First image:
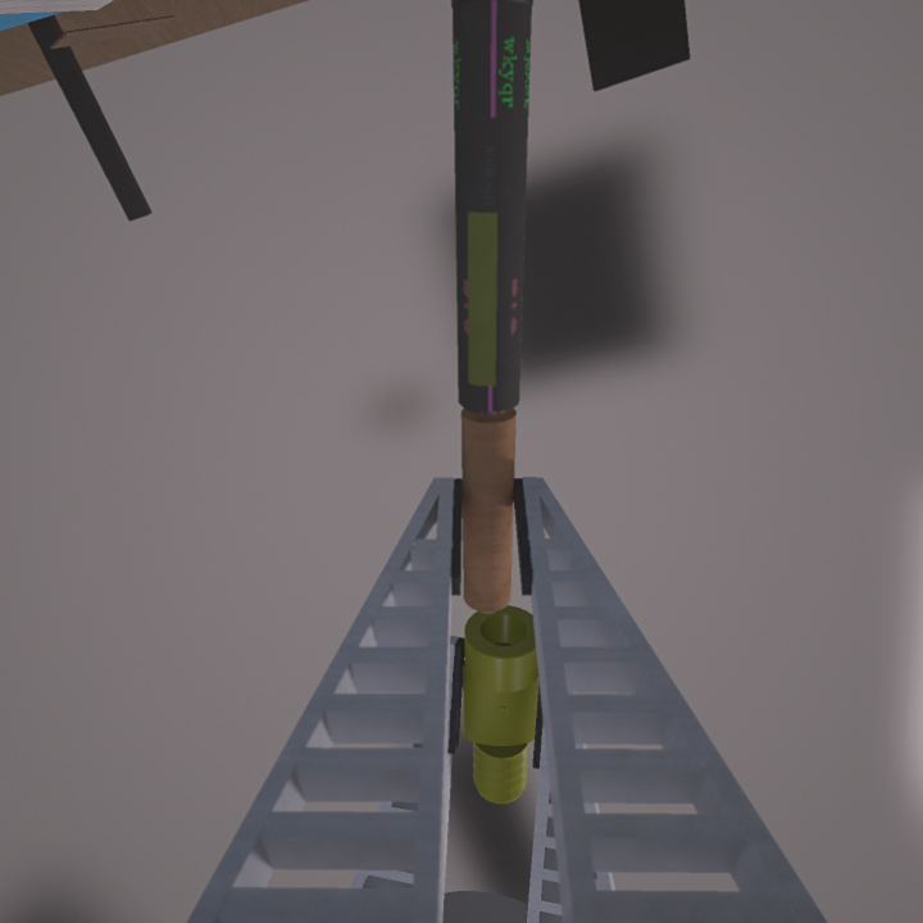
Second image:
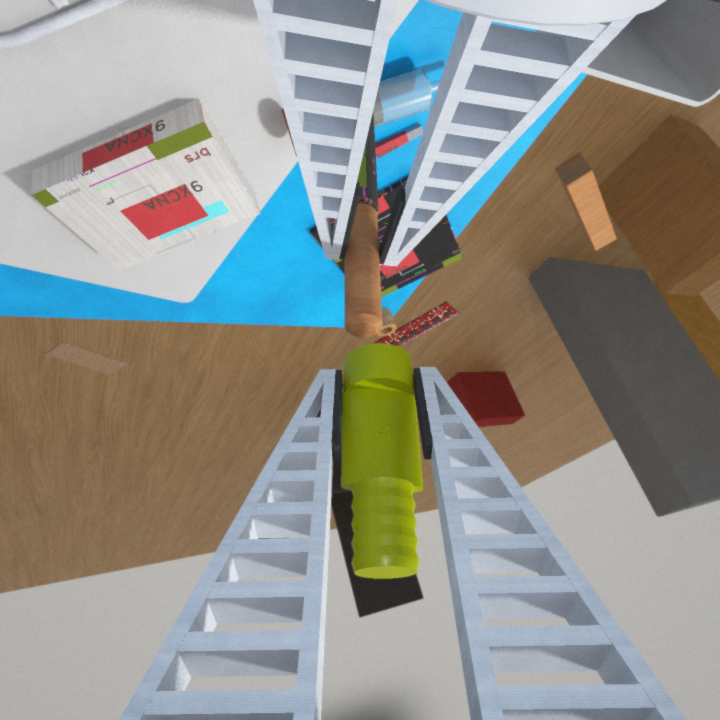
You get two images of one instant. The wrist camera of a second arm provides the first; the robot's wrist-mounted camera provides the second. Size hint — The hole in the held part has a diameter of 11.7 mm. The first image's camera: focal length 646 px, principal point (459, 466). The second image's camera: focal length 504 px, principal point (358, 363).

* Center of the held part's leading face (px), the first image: (503, 629)
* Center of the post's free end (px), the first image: (487, 603)
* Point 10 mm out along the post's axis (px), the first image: (486, 634)
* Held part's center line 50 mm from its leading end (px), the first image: (500, 763)
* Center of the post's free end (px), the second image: (363, 330)
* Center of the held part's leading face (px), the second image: (377, 362)
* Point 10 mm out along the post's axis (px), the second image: (364, 358)
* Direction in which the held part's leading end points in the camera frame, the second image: [-0.01, -0.84, 0.54]
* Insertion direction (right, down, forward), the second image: [-0.01, -0.84, 0.54]
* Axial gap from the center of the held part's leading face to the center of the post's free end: 10 mm
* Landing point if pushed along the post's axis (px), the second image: (376, 335)
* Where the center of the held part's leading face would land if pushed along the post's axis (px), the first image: (504, 598)
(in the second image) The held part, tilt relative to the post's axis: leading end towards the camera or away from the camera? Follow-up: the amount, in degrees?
0°
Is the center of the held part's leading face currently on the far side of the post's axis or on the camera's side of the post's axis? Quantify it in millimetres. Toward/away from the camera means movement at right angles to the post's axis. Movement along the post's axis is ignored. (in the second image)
Far side, 2 mm
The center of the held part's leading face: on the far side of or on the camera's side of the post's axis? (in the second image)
Far side
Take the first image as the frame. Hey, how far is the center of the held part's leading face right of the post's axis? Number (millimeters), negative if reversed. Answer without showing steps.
4
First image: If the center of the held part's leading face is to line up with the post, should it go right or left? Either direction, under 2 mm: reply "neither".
Left
